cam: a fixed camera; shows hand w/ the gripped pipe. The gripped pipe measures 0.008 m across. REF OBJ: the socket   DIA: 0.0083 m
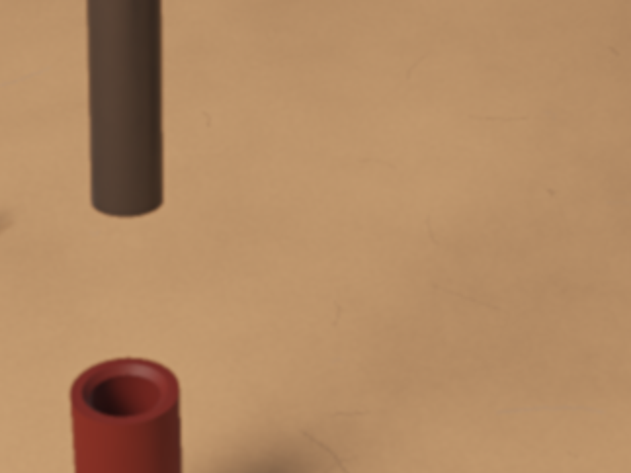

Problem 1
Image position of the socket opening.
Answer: (124, 390)
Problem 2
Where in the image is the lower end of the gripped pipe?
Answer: (127, 200)
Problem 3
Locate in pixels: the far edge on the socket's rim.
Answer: (124, 368)
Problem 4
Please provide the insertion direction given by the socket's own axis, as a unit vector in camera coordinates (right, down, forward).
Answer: [-0.06, 0.86, 0.50]
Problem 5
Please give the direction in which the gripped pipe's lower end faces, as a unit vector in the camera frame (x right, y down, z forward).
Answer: [-0.06, 0.91, 0.40]
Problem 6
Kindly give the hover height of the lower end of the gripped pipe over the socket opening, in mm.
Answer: 28.6
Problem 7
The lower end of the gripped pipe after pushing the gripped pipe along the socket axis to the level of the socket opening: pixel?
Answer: (136, 405)
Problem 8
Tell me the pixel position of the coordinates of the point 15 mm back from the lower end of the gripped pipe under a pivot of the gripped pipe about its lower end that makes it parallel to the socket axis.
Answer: (122, 84)
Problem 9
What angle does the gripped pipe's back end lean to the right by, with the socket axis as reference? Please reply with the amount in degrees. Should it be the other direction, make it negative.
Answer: 1
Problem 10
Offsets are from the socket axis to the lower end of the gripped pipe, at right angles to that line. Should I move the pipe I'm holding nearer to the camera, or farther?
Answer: I should move it farther.
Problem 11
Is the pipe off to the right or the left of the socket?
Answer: It's off to the right.
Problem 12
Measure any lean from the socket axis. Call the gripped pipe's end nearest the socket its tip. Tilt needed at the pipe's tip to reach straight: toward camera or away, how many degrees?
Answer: Away, 6°
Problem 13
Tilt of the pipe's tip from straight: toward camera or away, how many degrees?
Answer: Toward, 6°
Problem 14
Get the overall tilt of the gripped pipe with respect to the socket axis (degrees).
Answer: 6
